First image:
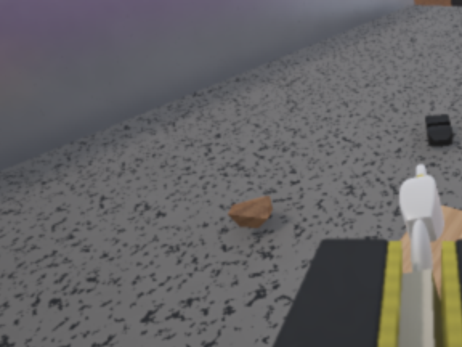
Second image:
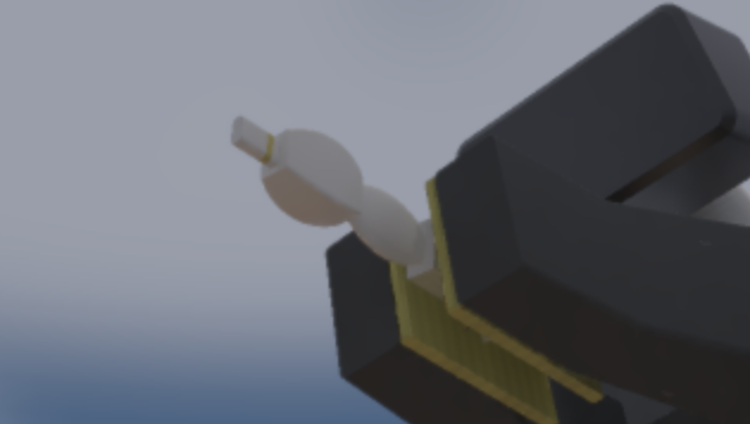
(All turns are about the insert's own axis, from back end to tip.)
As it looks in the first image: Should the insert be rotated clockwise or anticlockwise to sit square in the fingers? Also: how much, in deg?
clockwise, 12°
